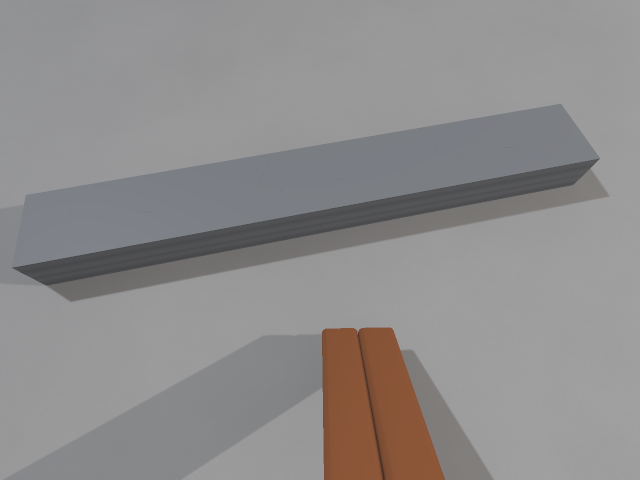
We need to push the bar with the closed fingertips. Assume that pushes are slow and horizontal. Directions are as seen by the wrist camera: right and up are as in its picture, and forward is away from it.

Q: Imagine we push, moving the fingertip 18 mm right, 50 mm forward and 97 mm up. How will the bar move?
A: It slides, and turns counterclockwise by about 30° (seen from above).
